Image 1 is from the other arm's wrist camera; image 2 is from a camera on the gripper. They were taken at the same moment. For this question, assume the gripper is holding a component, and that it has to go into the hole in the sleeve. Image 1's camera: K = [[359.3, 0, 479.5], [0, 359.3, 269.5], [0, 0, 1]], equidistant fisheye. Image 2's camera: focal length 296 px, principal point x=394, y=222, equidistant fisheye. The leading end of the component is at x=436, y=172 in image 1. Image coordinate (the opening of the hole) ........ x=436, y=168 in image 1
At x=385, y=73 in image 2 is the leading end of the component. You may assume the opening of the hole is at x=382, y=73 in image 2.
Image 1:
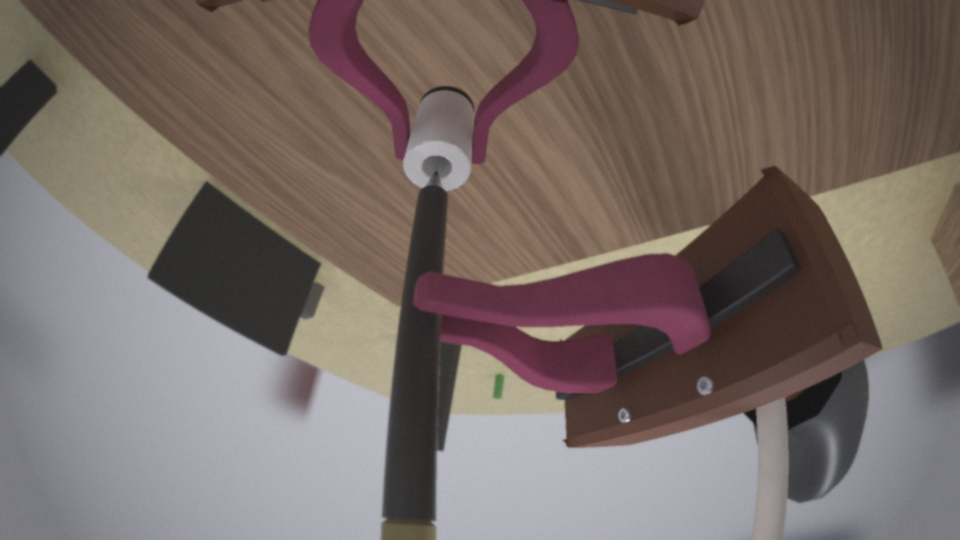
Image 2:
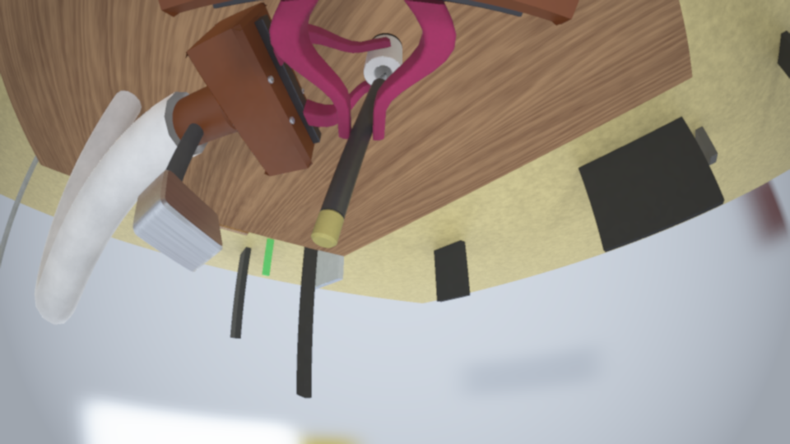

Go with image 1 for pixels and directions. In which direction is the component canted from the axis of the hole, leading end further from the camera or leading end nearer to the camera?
Further
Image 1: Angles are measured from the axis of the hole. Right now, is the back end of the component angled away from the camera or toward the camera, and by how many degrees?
Toward the camera, 9 degrees
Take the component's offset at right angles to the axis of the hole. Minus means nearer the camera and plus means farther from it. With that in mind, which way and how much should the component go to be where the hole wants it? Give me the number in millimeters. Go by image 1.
-1.5 mm
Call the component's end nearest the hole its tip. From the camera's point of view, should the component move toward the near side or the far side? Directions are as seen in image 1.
Toward the near side.
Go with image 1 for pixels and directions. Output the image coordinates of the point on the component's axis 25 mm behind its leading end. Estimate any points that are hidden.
x=430, y=218
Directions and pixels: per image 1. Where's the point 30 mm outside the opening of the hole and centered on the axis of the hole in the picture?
x=426, y=236
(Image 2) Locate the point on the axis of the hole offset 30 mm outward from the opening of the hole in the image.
x=380, y=100
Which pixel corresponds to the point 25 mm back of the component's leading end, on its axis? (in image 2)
x=376, y=95
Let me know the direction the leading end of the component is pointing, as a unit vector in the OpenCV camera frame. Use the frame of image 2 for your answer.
[0.17, -0.83, 0.53]
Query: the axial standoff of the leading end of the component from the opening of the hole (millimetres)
0.4
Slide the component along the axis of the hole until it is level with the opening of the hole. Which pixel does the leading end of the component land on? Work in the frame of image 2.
x=385, y=73
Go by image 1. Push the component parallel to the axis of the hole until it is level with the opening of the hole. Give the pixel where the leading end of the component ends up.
x=436, y=171
